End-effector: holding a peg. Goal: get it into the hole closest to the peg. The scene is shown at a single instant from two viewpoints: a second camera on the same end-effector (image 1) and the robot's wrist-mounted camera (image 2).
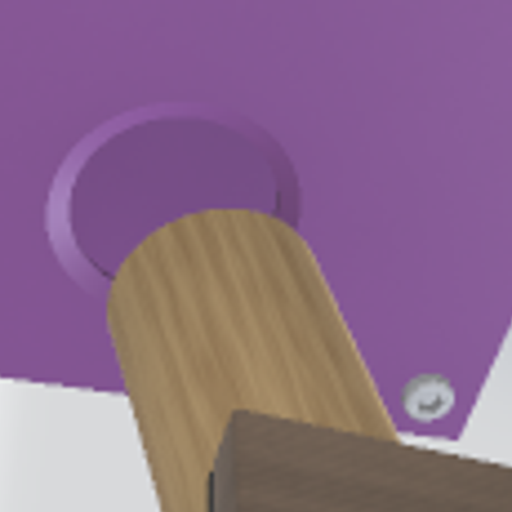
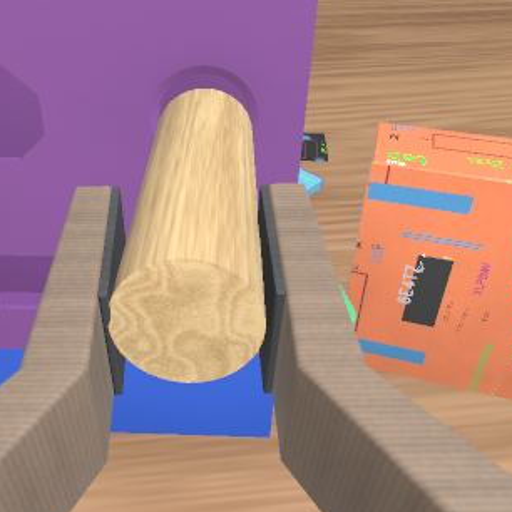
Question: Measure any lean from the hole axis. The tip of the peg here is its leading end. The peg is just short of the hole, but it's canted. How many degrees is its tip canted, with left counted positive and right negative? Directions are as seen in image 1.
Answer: +6°
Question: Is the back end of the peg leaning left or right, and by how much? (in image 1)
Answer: Right, 6°
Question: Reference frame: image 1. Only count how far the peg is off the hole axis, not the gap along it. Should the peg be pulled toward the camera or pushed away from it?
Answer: pulled
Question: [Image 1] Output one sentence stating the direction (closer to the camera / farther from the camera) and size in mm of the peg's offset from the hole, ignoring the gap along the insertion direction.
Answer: The peg is 1 mm farther from the camera.
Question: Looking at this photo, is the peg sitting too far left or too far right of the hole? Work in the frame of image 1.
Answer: It's sitting too far right.
